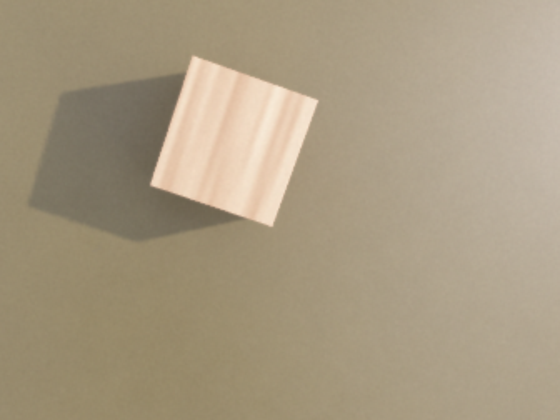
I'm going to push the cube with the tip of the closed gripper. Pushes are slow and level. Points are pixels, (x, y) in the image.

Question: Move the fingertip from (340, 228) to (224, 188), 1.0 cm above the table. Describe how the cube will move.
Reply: It slides, and turns clockwise by about 35° (seen from above).

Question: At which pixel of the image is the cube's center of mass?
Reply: (227, 144)

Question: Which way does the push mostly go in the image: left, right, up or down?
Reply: left
